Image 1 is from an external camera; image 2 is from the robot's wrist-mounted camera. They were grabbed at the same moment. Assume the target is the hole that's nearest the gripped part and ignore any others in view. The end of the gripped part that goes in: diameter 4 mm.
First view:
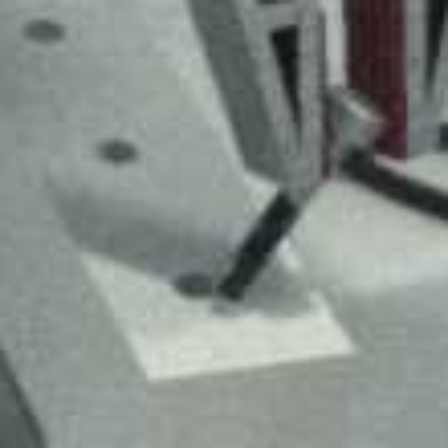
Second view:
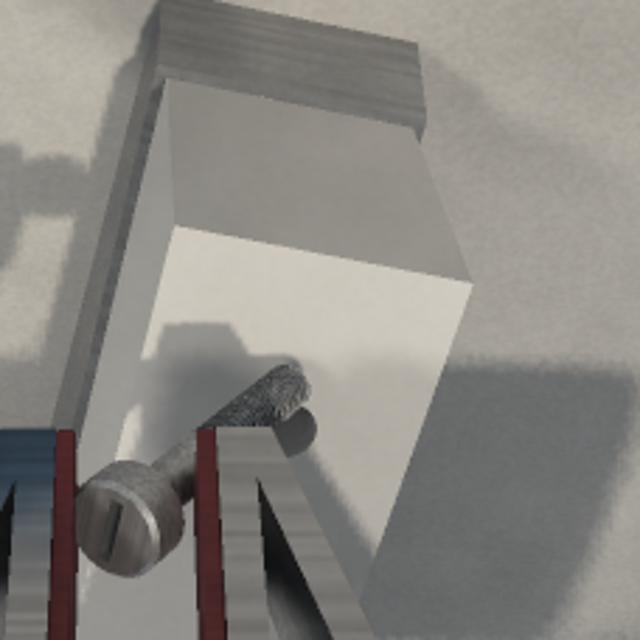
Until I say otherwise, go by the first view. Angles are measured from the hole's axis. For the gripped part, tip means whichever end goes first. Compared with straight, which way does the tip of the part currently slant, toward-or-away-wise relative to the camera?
Toward the camera

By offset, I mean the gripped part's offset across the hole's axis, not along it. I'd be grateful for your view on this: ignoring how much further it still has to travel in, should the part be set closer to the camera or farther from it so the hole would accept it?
farther

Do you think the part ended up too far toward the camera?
Yes

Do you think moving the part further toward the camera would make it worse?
Yes

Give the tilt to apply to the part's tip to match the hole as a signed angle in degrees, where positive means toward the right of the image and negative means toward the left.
+29°

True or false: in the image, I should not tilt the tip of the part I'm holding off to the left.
True

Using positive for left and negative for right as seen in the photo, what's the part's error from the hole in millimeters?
-3.2 mm

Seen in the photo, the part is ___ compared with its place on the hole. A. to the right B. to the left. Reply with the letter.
A

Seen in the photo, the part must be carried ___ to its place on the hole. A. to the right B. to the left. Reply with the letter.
B
